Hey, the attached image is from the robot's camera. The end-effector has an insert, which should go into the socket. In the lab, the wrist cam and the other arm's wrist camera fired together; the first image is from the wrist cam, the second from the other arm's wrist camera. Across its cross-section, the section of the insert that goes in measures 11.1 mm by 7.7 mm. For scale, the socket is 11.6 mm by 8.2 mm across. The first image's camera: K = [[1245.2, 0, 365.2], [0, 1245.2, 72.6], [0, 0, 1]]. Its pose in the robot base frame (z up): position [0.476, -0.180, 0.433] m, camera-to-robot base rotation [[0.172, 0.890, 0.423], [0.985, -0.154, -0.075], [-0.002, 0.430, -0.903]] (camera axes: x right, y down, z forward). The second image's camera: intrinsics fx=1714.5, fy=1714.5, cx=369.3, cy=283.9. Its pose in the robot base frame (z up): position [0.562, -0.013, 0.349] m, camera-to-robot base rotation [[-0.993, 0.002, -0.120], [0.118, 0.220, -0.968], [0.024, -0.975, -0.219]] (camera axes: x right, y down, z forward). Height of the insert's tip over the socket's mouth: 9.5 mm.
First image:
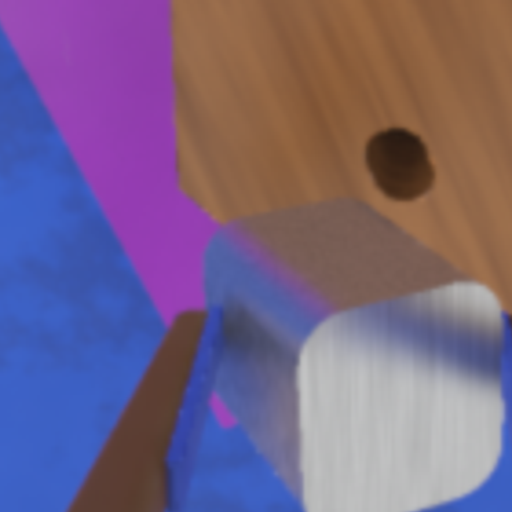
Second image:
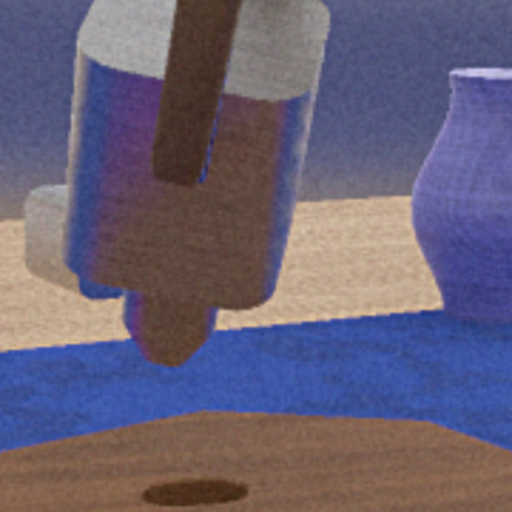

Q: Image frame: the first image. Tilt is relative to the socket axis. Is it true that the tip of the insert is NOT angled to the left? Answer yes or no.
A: no

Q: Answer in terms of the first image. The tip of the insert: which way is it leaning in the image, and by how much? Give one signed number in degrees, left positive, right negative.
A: 25°

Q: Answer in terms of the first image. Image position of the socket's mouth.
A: (400, 166)

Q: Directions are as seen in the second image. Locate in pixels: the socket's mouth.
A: (194, 491)

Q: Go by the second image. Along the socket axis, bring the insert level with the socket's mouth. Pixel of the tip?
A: (164, 430)

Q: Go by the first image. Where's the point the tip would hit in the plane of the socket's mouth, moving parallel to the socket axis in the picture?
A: (247, 209)

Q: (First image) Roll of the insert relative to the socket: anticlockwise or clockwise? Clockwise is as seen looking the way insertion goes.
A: Clockwise

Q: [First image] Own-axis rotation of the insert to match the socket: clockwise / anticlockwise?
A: Anticlockwise

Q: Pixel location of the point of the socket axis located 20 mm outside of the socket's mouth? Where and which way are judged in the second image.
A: (194, 311)

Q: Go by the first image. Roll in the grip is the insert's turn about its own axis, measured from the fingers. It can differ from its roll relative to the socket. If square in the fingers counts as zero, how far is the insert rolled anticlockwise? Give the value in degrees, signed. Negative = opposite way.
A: 3

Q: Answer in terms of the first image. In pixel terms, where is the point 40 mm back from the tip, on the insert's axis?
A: (379, 382)

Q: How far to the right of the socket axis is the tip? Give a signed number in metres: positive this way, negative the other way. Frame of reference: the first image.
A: -0.0204

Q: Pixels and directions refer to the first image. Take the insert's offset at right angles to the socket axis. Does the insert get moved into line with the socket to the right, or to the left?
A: right

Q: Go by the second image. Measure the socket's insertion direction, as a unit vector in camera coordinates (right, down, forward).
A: [-0.02, 0.98, 0.22]

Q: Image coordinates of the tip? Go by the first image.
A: (240, 248)

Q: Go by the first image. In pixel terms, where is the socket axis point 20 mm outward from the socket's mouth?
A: (404, 249)

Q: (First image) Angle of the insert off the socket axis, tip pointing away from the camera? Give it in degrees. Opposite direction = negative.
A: 13

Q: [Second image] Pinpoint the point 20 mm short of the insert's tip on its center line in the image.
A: (181, 222)

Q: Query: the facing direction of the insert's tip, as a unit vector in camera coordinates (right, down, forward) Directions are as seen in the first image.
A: [-0.44, -0.22, 0.87]

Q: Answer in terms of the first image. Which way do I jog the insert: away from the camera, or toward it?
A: toward

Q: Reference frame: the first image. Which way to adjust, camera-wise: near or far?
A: Near.

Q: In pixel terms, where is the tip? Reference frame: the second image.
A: (164, 354)

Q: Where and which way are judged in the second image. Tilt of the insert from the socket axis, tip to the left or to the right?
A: Left

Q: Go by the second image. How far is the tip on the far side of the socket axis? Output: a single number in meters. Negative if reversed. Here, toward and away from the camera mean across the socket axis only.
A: 0.0217

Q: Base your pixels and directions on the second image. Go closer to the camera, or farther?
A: Closer.

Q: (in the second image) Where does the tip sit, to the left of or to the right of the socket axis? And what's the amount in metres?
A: Left, 0.0034 m

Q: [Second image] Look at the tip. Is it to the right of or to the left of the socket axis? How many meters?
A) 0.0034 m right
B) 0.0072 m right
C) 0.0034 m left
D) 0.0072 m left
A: C
